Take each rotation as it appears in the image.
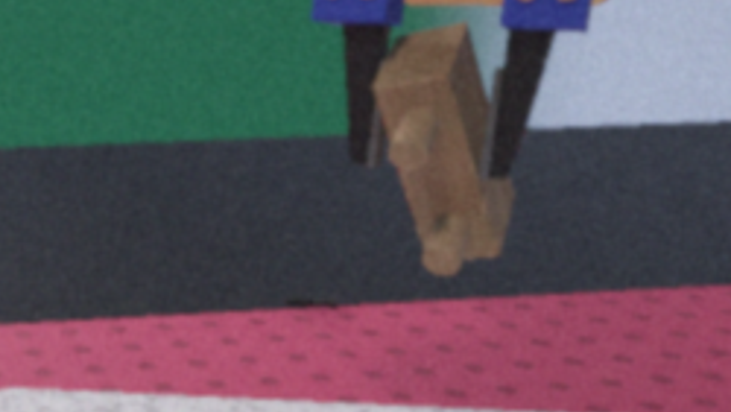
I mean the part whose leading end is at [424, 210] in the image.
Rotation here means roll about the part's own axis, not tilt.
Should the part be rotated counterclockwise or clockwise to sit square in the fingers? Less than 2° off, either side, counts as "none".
Clockwise
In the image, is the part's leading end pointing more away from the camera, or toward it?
Toward
